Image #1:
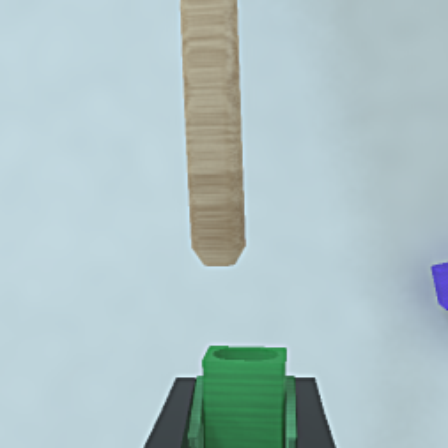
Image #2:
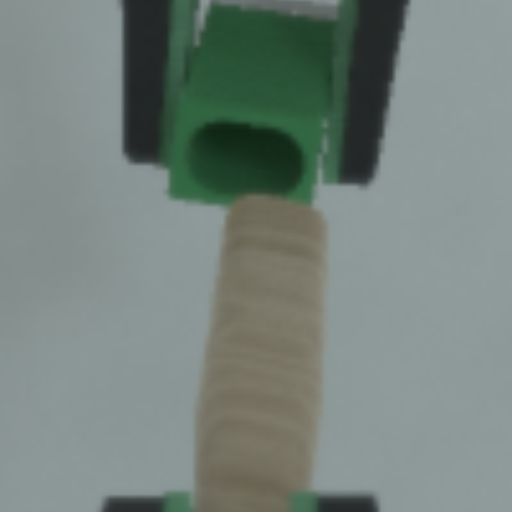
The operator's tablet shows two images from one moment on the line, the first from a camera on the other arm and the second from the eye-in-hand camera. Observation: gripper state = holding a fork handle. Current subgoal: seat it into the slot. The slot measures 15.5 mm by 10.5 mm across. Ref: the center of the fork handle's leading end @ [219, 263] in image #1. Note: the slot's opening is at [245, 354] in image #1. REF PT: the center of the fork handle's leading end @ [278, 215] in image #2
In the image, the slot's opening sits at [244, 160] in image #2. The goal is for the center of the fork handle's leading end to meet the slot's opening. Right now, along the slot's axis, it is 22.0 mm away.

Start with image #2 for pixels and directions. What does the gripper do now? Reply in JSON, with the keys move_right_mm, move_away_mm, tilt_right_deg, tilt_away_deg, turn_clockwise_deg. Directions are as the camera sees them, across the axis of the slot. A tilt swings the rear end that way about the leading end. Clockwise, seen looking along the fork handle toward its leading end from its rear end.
{"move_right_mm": -5.4, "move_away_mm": 4.2, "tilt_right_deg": -2, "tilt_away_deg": 6, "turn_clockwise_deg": -4}
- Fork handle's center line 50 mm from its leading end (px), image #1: [209, 39]
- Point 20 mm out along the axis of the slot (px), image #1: [245, 270]
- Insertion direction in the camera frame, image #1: [-0.01, 0.96, 0.27]
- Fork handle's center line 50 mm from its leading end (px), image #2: [260, 392]
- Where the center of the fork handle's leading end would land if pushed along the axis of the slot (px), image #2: [292, 140]
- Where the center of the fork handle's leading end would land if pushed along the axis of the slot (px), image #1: [219, 357]
